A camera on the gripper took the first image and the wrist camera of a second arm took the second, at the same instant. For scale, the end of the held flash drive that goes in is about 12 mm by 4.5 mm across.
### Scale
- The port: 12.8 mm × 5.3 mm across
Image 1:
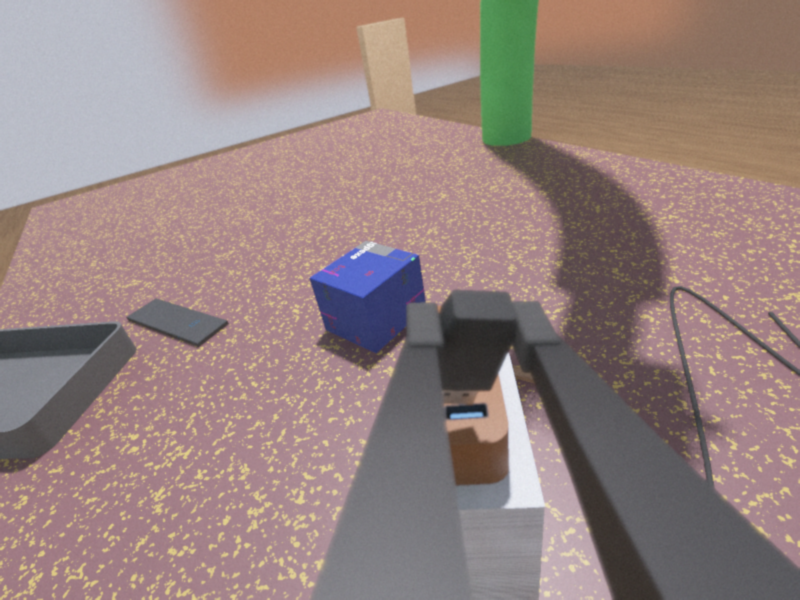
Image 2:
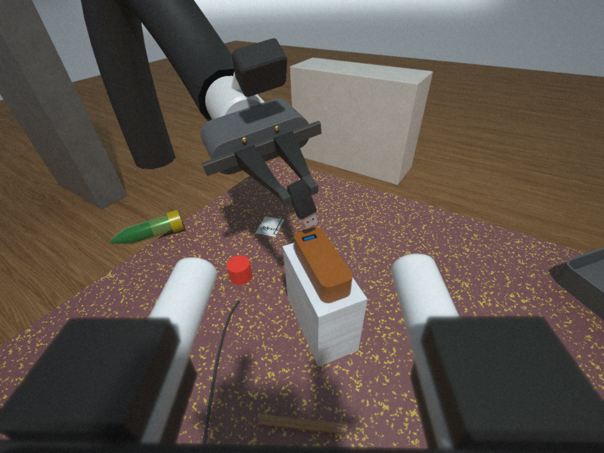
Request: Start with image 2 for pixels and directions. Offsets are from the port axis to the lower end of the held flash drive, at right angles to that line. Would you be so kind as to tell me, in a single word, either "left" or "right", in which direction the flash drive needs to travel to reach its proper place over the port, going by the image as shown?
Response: left
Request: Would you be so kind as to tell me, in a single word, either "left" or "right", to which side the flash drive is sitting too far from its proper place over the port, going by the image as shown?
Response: right
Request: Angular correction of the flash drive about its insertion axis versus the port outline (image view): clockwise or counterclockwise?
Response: clockwise
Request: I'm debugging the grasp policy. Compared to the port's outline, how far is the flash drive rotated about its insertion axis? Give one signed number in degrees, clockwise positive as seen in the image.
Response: -3°
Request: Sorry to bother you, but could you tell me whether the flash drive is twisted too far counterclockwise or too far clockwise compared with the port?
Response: Counterclockwise
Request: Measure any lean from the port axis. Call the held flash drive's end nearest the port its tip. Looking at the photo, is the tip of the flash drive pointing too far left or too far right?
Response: It's pointing too far right.
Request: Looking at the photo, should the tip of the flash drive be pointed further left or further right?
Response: It should be pointed further left.
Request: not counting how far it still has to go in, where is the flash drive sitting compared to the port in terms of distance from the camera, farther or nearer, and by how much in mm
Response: farther, 4.8 mm
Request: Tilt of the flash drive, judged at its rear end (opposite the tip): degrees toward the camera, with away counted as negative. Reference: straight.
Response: -7°
